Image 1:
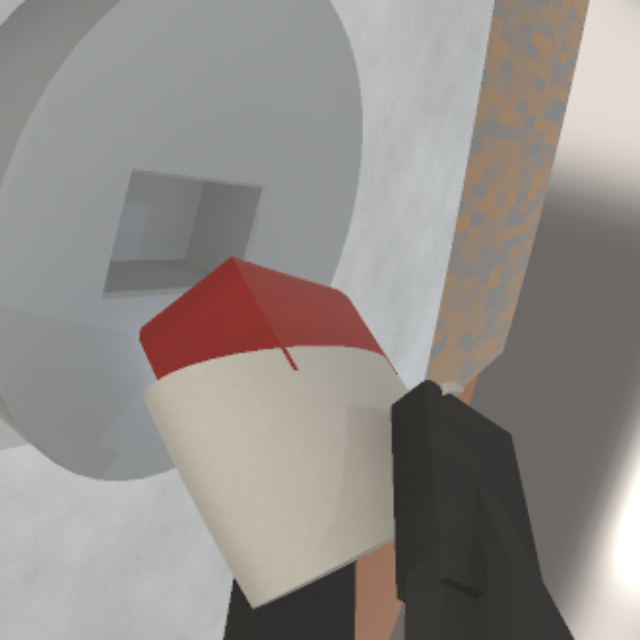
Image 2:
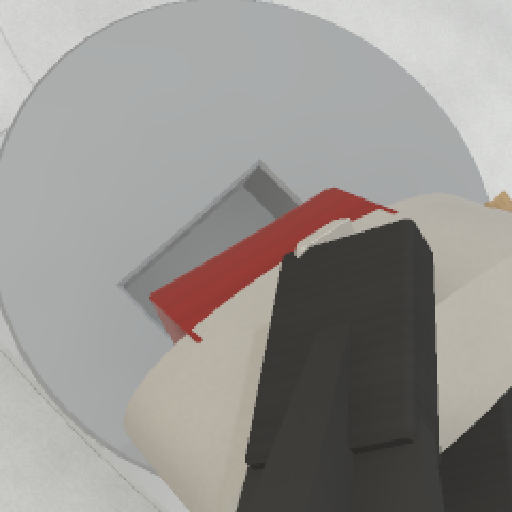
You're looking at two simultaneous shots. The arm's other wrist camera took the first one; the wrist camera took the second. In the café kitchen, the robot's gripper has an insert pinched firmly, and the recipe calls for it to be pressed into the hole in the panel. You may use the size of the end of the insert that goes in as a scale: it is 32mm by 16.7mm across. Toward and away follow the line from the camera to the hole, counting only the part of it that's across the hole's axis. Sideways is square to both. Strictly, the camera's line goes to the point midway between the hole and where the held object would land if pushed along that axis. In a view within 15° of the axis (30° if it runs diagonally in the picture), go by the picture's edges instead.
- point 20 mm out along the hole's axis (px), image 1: (301, 281)
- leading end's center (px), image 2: (261, 283)
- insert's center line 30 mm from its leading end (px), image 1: (360, 496)

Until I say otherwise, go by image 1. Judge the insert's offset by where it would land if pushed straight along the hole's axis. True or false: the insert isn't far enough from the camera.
True

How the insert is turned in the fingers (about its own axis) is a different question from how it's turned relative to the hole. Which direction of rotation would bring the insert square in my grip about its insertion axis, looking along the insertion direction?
Counterclockwise
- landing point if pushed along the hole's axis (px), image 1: (168, 270)
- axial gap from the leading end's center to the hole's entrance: 15.3 mm

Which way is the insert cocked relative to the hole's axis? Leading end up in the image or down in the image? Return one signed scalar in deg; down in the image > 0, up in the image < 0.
-34.7

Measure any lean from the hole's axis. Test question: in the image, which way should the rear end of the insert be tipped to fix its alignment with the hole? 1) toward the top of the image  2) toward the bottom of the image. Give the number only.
1
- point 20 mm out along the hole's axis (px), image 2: (260, 232)
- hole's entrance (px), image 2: (230, 260)
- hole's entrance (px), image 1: (193, 236)
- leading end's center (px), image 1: (249, 308)
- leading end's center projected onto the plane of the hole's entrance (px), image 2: (238, 299)

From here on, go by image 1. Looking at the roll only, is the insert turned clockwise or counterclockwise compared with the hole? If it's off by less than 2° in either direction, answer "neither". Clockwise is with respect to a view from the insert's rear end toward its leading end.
clockwise

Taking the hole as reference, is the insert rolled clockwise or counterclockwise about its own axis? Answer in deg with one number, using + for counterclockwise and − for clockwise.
-11.0

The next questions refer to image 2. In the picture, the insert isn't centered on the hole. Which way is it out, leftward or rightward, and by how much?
Rightward, 1.8 mm

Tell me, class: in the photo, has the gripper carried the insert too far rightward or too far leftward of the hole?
It has carried it too far rightward.

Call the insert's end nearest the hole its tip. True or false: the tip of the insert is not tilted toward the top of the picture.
False

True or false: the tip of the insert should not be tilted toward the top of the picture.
True

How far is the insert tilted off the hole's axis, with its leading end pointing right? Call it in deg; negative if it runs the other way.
-20.3

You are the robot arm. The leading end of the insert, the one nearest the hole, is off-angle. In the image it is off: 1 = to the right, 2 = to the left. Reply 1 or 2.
2
